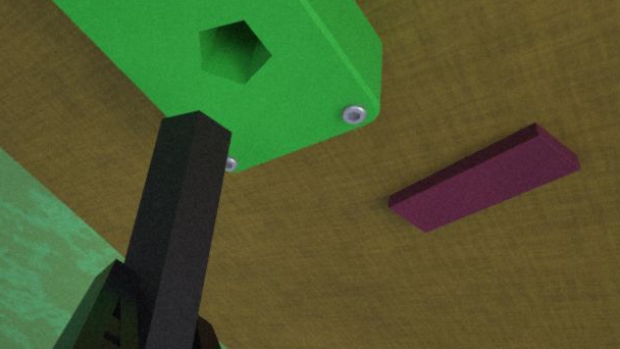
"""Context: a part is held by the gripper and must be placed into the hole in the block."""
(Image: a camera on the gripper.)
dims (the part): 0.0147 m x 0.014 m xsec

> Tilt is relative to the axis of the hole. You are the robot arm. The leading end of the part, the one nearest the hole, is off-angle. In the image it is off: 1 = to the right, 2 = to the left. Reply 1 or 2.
2
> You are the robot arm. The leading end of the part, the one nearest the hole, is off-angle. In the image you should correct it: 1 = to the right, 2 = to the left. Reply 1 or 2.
1
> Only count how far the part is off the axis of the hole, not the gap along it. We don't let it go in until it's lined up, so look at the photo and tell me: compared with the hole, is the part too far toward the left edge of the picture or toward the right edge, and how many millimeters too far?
Toward the left edge, 1.9 mm
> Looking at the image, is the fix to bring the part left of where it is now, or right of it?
The fix is to bring it right.
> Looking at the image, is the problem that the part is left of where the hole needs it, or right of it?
It's left of it.
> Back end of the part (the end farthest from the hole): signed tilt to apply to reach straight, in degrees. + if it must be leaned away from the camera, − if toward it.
-10°
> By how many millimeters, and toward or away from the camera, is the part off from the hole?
5.1 mm away from the camera.
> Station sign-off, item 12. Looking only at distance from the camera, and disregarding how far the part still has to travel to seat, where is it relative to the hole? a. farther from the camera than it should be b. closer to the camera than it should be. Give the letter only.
a
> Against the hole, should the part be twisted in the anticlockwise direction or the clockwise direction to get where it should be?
clockwise
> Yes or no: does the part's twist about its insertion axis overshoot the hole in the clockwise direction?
No
